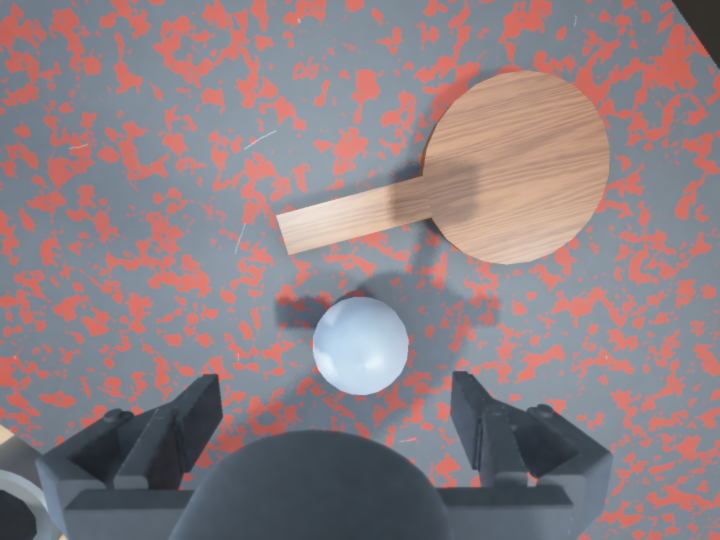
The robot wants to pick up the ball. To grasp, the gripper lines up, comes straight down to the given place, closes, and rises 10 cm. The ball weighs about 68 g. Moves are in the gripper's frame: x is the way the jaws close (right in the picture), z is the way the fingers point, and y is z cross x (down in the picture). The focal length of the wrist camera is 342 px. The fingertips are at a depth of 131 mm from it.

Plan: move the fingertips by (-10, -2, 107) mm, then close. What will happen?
A finger hits the ball on the way in.

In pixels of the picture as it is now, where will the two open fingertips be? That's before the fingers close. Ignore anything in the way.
(267, 302) and (395, 301)
